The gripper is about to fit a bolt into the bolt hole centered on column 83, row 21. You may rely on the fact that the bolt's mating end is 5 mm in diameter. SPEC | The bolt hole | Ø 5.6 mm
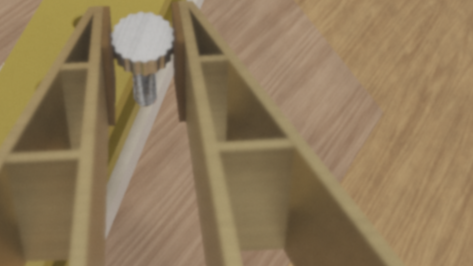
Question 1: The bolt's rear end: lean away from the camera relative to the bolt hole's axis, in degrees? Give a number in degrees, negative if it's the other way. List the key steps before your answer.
If it were straight, the bolt would be seen about 38° from end-on
It's seen about 32° from end-on
Its rear end leans 38 - 32 = 6° nearer to the camera, so its tip points further from the camera
=> -6
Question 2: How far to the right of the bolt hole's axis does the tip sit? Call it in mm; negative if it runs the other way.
11.6
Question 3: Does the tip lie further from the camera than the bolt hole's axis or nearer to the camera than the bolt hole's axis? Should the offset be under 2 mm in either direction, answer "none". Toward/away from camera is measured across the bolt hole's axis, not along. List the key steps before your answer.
Tip at [145, 97], bolt hole at [83, 21]
Gap along the axis ≈ 6.3 mm
Pushed straight in, it lands at [147, 115]
Its miss has a component of 102.5 px nearer to the camera
Scale that way ≈ 3.07 px/mm
Offset = 102.5 / 3.07 = 33.4 mm
=> Nearer
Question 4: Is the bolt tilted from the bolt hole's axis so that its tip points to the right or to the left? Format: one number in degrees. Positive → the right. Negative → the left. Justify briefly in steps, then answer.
Tip at [145, 97]
20 mm back along its center line: [142, 42]
If it were straight, that would be at [138, 34]
The difference has a component of 2.6 px to the right
At about 5.14 px/mm, that's 2.6 / 5.14 = 0.5 mm
Its rear end leans asin(0.5 / 20) = 1° that way, so its tip points to the left
=> -1
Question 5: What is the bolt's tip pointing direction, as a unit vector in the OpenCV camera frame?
[0.05, 0.51, 0.86]
